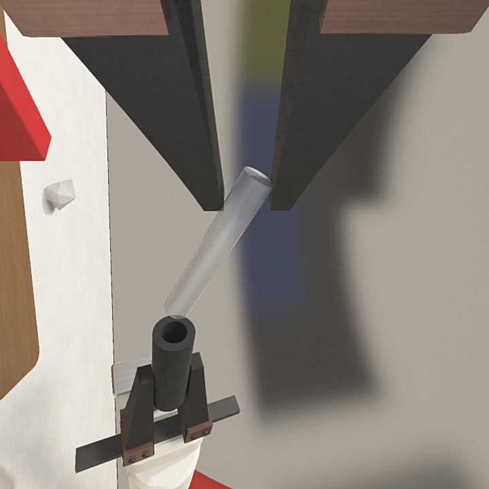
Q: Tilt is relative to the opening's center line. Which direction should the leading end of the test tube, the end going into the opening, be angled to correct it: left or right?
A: right

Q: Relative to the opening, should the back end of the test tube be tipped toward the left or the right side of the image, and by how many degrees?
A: Toward the left side, 19 degrees

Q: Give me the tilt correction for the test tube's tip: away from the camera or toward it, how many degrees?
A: Away from the camera, 2°

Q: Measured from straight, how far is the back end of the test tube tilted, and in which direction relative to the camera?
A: 2°, away from the camera

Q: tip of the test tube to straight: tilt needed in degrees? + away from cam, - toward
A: +2°
